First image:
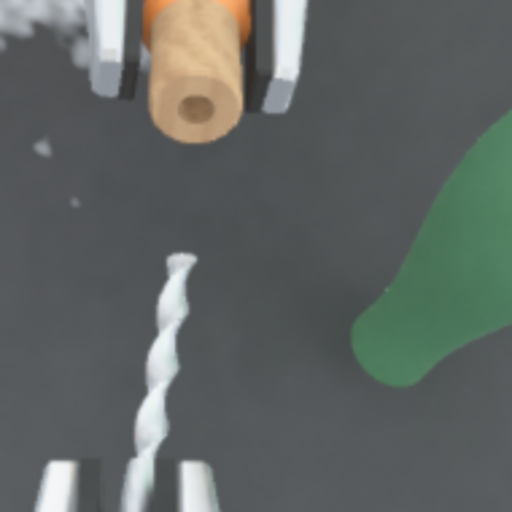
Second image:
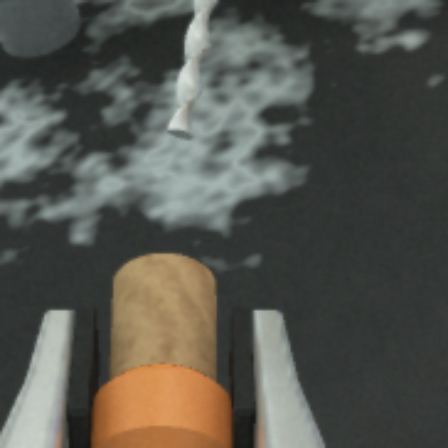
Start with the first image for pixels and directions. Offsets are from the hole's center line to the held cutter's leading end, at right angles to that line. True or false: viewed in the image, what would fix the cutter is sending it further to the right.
True
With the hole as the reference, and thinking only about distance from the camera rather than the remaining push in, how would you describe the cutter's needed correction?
Closer to the camera
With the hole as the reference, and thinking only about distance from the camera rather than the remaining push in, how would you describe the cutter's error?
Further from the camera than the target
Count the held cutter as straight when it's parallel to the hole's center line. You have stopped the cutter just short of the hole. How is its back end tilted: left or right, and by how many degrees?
Left, 8°
